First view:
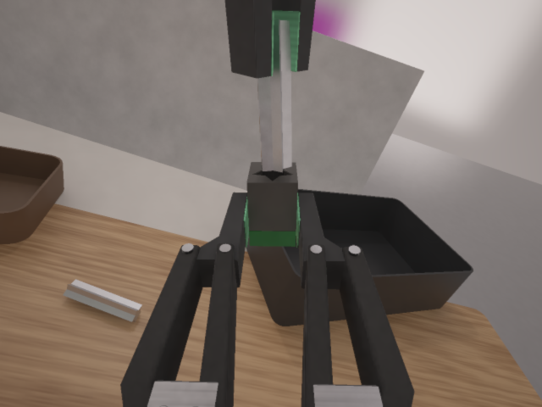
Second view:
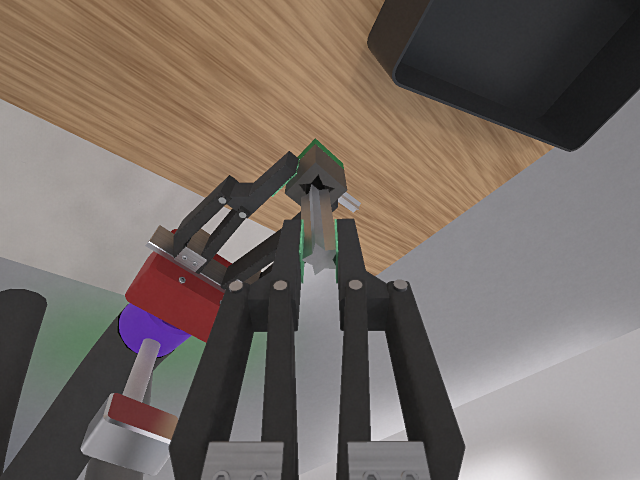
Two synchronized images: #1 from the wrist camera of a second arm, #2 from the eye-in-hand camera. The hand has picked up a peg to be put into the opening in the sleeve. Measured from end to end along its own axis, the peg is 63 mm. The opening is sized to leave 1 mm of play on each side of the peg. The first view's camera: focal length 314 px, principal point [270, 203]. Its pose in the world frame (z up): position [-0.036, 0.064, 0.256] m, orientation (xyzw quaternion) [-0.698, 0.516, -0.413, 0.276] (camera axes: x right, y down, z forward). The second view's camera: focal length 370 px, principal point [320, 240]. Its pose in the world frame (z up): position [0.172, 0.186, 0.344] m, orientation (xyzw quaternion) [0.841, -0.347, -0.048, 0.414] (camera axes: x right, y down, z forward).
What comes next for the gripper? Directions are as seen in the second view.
Swing the peg's back end 5 degrees further from the camera, pivoting on its tip. Turn it 24 degrees clockwise, as seen from its back end. Shift the peg 1.8 mm nearer to the camera. Then push it straight in.
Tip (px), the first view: [275, 167]
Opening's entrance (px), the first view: [272, 171]
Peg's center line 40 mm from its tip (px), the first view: [272, 81]
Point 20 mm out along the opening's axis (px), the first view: [272, 132]
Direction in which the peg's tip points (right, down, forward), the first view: [0.04, 0.91, 0.42]
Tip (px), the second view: [316, 197]
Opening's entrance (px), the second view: [315, 191]
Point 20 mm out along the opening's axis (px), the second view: [316, 210]
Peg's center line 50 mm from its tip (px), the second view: [319, 243]
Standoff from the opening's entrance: 2.9 mm
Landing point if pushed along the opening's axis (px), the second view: [315, 194]
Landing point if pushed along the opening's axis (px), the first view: [275, 172]
